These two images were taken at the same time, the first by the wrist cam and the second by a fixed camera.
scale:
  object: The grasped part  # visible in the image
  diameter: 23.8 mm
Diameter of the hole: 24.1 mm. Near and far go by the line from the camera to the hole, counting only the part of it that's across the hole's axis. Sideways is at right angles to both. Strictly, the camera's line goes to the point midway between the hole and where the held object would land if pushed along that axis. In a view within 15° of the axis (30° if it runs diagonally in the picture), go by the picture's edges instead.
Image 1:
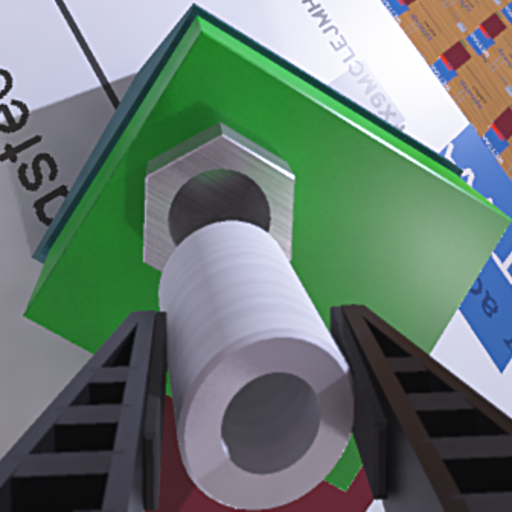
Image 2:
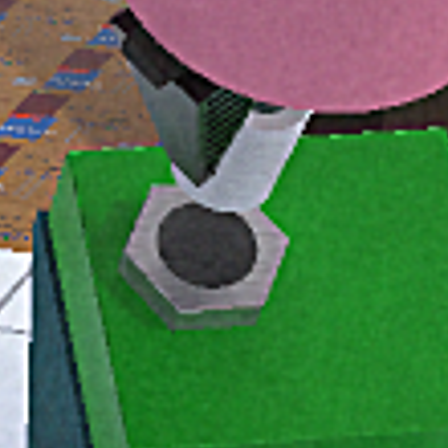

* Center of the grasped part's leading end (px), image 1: [225, 286]
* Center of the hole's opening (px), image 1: [219, 219]
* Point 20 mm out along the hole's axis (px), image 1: [227, 269]
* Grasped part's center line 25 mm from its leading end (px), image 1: [263, 399]
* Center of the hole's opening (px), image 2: [207, 244]
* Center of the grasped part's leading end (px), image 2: [221, 170]
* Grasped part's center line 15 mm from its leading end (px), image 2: [241, 129]
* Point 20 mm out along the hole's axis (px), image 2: [225, 198]
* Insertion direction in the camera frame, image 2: [-0.06, 0.50, 0.86]
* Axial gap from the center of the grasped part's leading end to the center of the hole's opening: 0.0298 m
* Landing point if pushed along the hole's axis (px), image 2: [194, 239]
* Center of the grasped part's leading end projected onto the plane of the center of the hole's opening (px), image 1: [213, 208]
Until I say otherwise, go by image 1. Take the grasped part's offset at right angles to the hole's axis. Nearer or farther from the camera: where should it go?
farther
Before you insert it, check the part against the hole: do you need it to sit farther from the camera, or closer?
Farther
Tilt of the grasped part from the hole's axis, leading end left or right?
Left
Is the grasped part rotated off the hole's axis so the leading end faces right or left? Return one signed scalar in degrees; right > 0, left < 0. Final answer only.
-6
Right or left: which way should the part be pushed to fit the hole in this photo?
It should be pushed to the right.
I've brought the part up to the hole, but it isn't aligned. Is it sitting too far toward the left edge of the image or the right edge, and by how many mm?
The left edge, 1.0 mm
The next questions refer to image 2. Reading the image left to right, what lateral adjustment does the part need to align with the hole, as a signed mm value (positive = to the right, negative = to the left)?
+3.1 mm
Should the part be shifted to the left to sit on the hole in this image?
No
